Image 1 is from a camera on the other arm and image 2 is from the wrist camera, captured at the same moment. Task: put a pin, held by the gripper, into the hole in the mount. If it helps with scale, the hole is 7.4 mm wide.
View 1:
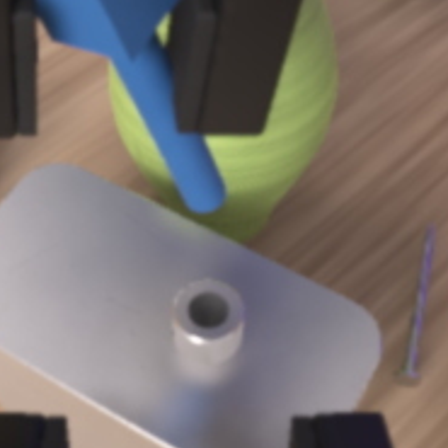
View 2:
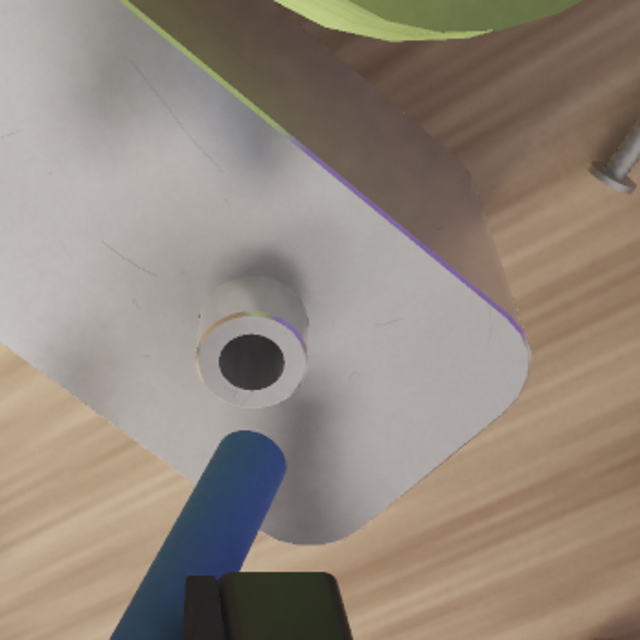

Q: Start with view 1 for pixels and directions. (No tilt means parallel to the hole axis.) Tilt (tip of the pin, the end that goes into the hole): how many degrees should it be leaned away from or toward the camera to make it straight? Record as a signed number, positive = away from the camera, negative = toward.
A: -3°
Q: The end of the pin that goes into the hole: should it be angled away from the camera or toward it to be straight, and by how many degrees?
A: Toward the camera, 3°
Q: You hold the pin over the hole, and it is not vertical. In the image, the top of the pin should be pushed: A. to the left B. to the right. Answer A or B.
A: B
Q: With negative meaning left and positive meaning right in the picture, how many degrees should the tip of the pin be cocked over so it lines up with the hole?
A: -15°
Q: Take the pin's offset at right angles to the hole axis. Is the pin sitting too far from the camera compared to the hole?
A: Yes
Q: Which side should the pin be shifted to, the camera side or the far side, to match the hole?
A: The camera side, 5.6 mm.
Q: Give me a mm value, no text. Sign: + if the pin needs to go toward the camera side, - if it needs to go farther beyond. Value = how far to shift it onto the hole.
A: 5.6
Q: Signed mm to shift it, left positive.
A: -0.6 mm
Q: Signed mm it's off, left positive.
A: 0.6 mm
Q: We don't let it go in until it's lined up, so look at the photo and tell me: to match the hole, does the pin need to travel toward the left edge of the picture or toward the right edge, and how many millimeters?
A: Toward the right edge, 0.6 mm
